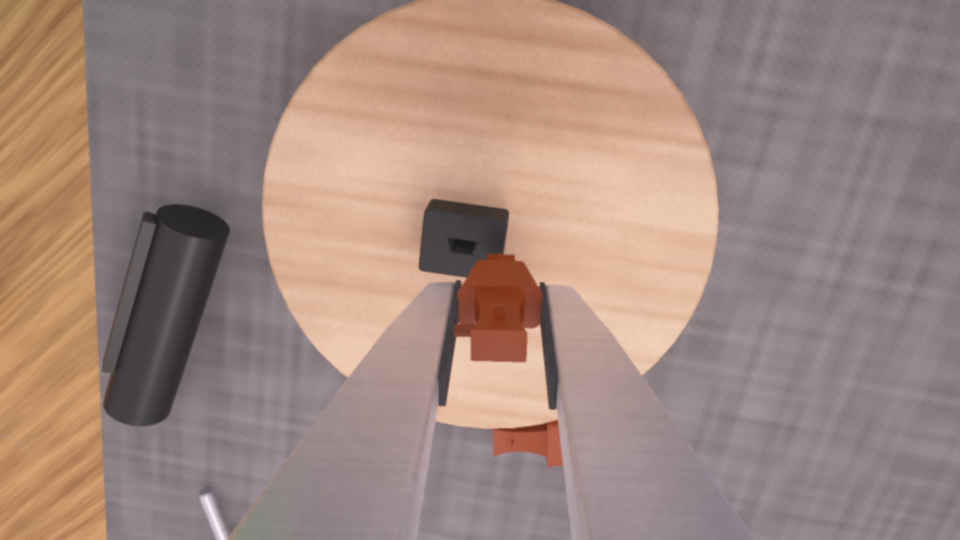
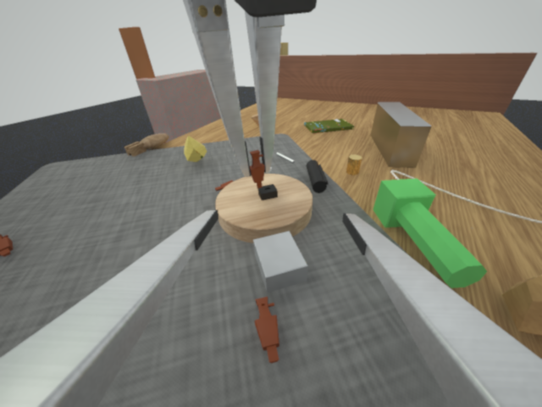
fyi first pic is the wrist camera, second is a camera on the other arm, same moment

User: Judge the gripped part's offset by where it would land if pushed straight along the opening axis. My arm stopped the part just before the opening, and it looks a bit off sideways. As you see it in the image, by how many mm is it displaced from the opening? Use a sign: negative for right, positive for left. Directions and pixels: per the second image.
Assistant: +7.5 mm

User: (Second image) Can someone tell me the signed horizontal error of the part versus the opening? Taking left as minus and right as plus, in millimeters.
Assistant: -7.5 mm

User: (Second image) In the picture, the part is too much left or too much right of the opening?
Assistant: Too much left

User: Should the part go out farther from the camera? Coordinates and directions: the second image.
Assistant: Yes

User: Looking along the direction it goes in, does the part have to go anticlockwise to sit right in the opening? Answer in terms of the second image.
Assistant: No

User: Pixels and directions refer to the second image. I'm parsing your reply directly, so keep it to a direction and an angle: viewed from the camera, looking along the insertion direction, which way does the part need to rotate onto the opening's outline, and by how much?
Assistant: clockwise 7°

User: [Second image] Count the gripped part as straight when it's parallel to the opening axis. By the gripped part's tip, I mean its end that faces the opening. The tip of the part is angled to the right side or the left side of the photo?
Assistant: It is angled to the right side.

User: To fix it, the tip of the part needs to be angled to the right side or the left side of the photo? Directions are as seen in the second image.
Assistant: It needs to be angled to the left side.

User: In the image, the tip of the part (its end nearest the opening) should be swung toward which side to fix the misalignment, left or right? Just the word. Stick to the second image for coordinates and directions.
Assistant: left
